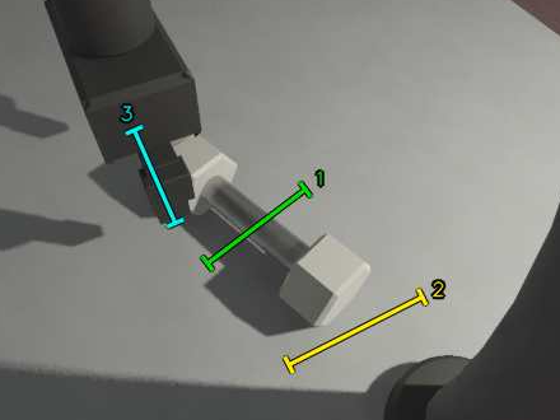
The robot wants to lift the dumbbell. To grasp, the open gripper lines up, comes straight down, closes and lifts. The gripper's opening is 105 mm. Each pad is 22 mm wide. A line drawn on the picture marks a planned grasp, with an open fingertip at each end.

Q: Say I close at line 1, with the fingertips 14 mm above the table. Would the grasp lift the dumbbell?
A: Yes
